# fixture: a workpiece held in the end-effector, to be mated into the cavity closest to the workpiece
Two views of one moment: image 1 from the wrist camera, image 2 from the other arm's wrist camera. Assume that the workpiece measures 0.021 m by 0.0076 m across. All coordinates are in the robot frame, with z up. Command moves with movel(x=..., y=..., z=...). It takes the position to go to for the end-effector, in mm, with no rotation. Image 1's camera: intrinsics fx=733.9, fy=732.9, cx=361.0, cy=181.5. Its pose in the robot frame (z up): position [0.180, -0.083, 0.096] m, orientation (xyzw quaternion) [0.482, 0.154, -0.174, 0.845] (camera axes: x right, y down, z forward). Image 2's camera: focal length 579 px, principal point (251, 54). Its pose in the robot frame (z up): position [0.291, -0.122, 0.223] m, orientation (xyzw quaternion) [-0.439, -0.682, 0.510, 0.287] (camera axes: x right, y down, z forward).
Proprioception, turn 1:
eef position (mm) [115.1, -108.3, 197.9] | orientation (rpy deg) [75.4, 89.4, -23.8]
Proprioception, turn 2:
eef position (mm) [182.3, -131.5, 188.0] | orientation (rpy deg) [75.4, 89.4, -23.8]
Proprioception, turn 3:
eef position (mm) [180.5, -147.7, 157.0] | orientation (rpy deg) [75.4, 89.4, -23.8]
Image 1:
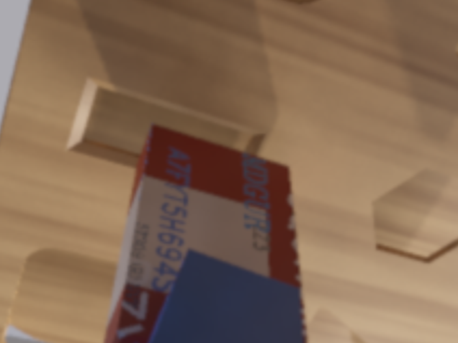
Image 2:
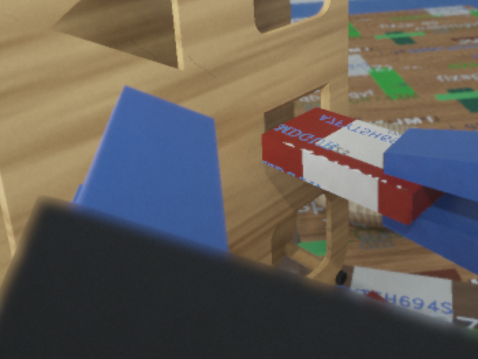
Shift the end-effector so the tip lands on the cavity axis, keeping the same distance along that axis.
movel(x=173.7, y=-145.5, z=157.4)
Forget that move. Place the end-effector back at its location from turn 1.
movel(x=115.1, y=-108.3, z=197.9)
